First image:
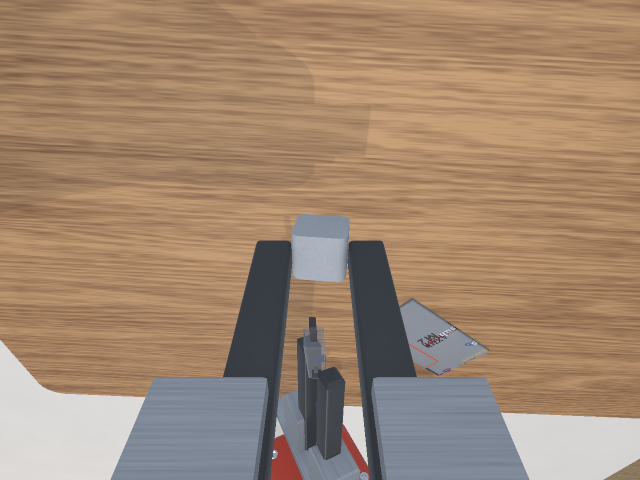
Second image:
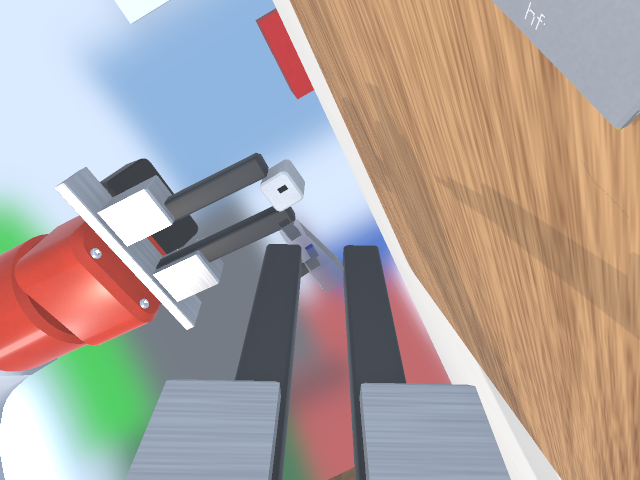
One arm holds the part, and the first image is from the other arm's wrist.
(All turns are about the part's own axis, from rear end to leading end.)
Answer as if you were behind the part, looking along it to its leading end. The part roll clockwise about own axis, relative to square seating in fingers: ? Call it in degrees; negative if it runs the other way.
-28
